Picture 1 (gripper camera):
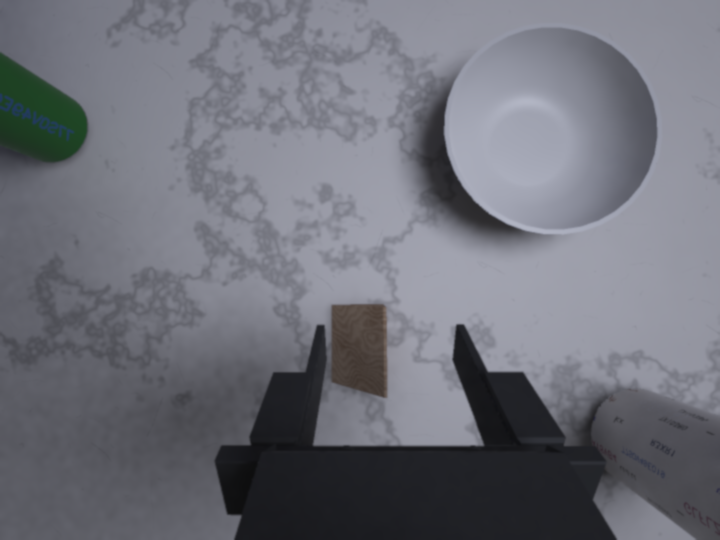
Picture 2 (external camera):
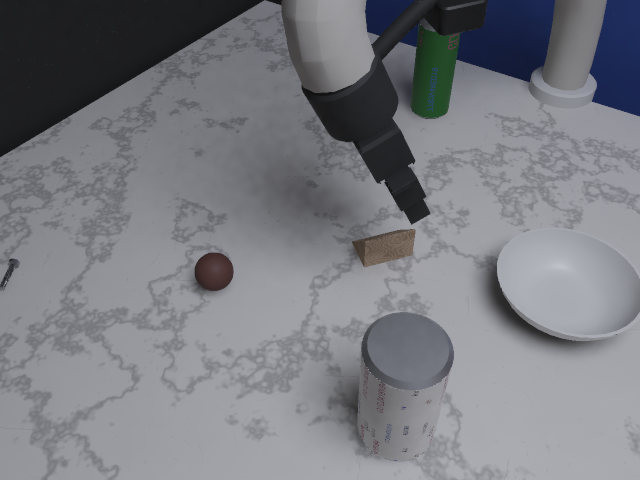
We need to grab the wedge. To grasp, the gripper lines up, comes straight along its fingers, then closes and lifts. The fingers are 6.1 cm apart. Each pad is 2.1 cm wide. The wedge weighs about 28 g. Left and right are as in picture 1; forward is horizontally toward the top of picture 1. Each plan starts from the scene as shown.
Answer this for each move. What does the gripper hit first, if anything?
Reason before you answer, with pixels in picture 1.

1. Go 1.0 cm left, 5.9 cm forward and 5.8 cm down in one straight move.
Path of the gripper's tip: [389, 341] to [367, 237]
Height above the table: 8.8 cm to 3.0 cm
Nothing is in the way.
Answer: Nothing

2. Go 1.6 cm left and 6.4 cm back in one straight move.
Path of the gripper's tip: [389, 341] to [357, 477]
Height above the table: 8.8 cm to 8.8 cm
Nothing is in the way.
Answer: Nothing
